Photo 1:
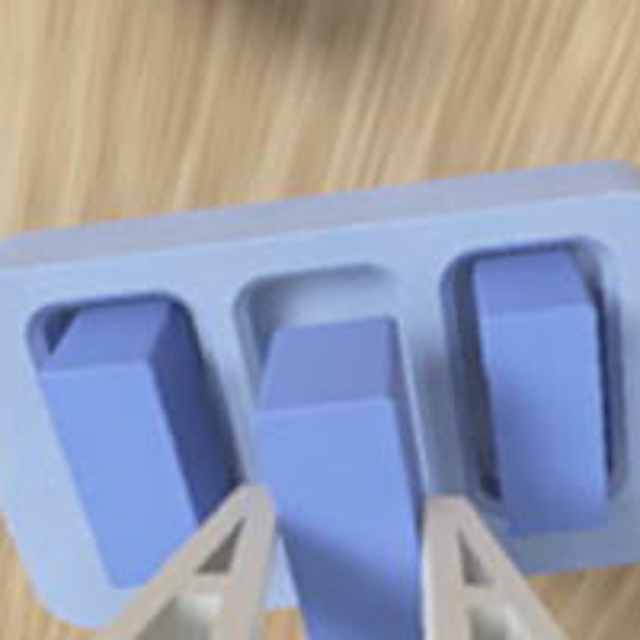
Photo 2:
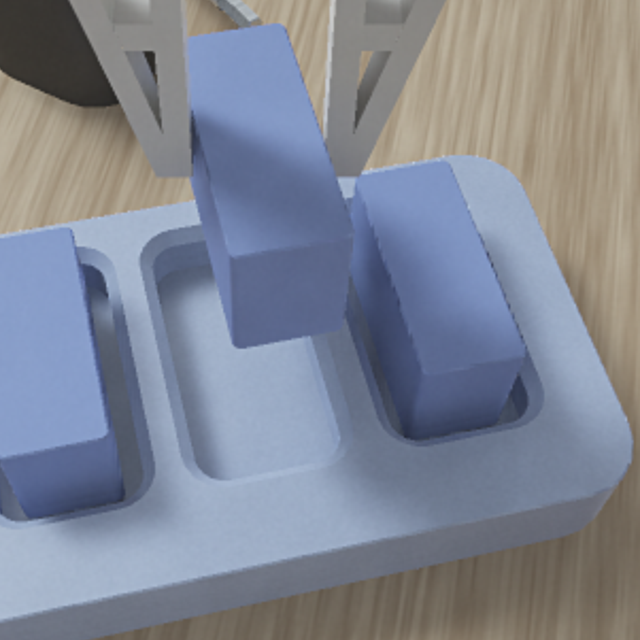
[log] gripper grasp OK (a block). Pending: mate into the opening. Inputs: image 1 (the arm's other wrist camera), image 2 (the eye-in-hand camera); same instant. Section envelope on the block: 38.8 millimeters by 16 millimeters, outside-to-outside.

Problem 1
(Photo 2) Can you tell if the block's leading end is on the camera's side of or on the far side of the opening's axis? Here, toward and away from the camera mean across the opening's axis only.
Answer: far side
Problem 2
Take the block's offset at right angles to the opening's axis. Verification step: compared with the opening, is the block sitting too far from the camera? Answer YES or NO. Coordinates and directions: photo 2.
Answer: YES
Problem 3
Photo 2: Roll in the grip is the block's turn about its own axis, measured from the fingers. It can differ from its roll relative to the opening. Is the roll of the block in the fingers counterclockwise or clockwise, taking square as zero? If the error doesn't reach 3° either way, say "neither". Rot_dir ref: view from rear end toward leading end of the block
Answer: counterclockwise
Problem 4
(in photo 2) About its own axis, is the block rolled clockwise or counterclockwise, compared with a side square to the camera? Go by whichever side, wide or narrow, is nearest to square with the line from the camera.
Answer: counterclockwise
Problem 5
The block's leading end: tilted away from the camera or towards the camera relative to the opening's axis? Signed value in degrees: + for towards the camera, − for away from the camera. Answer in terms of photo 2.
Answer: 0
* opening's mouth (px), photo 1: (343, 412)
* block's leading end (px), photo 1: (358, 445)
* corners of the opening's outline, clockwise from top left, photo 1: (239, 291), (394, 271), (434, 518), (298, 535)
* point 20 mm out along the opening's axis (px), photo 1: (335, 490)
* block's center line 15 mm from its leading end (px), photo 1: (353, 514)
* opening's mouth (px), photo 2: (241, 341)
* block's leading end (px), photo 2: (258, 233)
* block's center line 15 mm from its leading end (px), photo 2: (258, 161)
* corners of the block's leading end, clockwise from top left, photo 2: (180, 145), (281, 128), (345, 330), (233, 351)
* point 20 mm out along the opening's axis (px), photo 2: (239, 264)
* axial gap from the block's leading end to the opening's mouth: 18.6 mm
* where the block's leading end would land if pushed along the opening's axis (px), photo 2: (258, 306)
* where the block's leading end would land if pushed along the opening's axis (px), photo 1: (363, 376)
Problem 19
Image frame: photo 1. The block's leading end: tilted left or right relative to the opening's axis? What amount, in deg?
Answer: 0°
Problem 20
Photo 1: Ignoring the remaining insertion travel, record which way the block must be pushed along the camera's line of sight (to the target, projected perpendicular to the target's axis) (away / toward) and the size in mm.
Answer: Away, 6.7 mm
